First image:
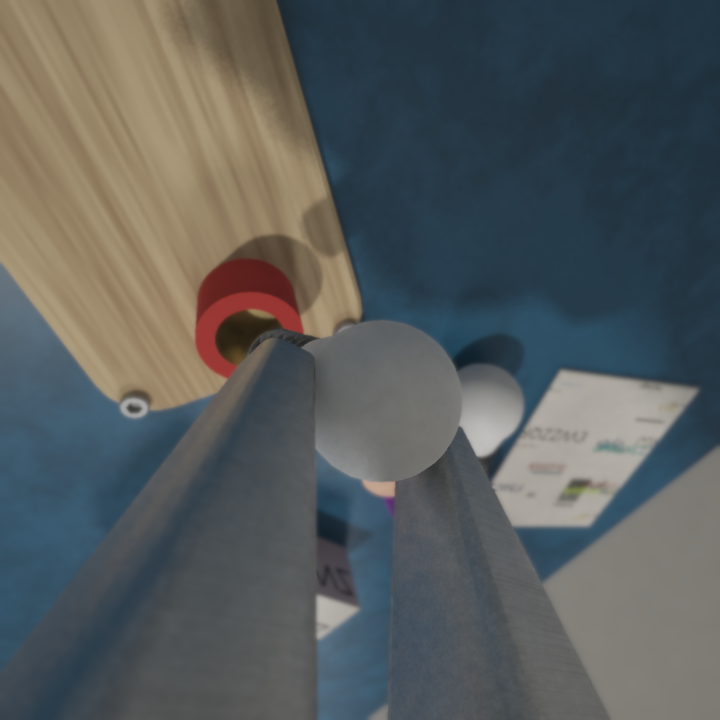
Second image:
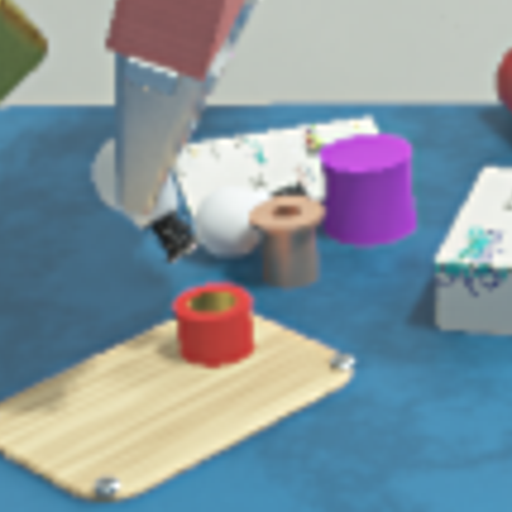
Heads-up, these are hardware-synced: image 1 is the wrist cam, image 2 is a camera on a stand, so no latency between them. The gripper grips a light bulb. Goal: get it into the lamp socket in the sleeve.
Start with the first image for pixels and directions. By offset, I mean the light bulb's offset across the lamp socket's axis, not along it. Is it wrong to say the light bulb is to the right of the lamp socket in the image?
No
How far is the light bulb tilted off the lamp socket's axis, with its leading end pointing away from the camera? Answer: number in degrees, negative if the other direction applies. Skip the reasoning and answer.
19
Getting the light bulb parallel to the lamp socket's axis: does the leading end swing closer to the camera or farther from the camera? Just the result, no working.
Closer
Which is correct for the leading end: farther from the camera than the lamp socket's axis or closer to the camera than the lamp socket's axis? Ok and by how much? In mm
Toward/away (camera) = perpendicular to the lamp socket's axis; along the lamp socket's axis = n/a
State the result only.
Closer, 5 mm
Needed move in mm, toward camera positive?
-5 mm
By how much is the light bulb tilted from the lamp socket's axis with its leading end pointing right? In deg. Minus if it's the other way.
-30
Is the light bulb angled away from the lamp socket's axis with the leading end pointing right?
No
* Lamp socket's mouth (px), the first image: (250, 339)
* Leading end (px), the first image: (274, 362)
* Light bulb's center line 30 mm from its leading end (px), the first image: (408, 410)
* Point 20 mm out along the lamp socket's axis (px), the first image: (257, 407)
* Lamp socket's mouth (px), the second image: (212, 302)
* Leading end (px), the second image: (185, 253)
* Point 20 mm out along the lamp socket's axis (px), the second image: (204, 235)
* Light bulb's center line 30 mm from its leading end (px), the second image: (122, 157)
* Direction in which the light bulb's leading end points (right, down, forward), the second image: [0.54, 0.83, 0.15]
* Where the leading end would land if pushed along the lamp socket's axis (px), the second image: (190, 302)
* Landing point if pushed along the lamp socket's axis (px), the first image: (267, 317)
